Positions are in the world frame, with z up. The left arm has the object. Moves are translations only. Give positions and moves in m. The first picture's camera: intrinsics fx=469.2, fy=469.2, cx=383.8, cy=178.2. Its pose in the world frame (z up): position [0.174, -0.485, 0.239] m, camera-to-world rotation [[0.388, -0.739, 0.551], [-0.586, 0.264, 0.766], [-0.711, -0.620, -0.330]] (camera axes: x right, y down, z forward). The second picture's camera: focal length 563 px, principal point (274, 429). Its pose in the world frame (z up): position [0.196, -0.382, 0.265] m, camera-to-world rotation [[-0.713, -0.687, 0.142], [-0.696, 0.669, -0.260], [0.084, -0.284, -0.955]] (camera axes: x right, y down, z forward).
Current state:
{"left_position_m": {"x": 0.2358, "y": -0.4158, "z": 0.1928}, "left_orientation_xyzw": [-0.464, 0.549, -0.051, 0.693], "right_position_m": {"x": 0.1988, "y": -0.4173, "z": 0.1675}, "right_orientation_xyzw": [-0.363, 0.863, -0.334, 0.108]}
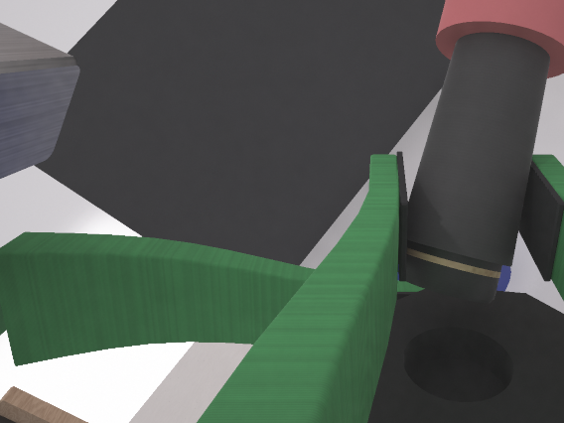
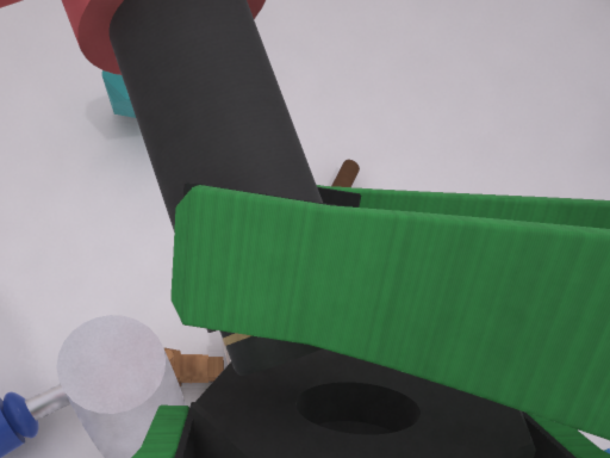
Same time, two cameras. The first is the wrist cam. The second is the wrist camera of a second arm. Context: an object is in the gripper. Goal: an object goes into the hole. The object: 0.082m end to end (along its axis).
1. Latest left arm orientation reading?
[-0.464, 0.549, -0.051, 0.693]
